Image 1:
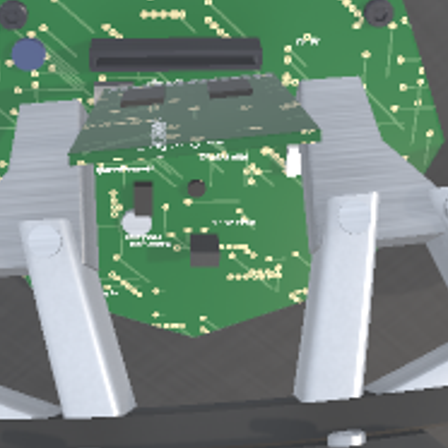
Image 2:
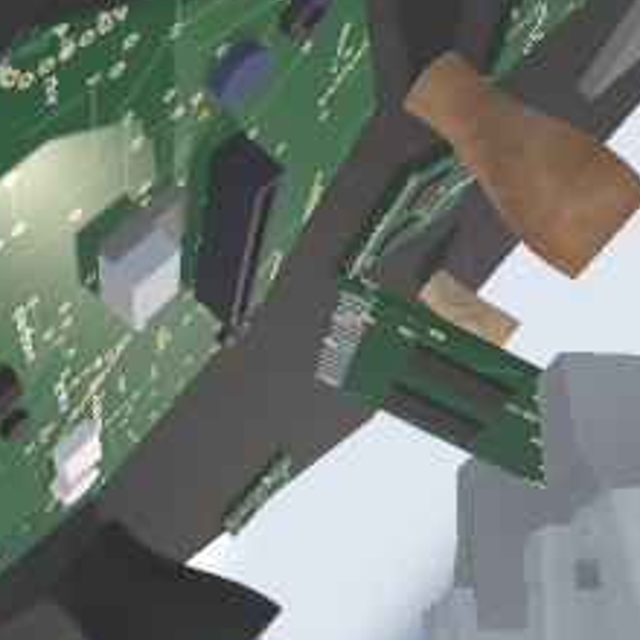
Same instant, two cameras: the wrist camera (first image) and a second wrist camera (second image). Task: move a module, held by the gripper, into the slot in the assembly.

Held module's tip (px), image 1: (189, 85)
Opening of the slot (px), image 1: (175, 61)
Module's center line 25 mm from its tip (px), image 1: (191, 109)
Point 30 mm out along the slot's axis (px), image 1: (179, 133)
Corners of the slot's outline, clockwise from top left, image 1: (95, 57), (256, 56), (255, 64), (95, 66)
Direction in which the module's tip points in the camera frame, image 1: [0.01, -0.18, 0.98]
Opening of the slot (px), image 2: (254, 258)
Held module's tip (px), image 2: (327, 330)
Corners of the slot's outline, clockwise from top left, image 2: (264, 192), (276, 182), (246, 311), (236, 320)
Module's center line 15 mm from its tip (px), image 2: (439, 385)
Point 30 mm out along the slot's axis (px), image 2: (441, 424)
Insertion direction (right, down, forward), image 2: [-0.75, -0.66, -0.04]
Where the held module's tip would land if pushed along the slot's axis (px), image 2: (254, 264)
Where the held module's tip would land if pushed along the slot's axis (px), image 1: (187, 58)
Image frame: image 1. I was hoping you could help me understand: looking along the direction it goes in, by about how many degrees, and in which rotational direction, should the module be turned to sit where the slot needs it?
5.3° clockwise
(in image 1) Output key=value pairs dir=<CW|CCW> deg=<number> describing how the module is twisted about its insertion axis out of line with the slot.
dir=CCW deg=5.3
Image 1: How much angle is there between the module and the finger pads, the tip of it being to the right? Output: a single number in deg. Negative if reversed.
-1.4
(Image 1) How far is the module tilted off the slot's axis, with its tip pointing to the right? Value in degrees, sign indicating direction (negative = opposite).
0.1
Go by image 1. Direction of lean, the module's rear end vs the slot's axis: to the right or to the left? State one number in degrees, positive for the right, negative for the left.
-0.1
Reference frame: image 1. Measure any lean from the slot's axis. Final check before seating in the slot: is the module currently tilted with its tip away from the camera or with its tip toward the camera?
It is tilted with its tip 16.5° away from the camera.
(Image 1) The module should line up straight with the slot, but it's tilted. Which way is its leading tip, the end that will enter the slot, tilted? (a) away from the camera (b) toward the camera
a
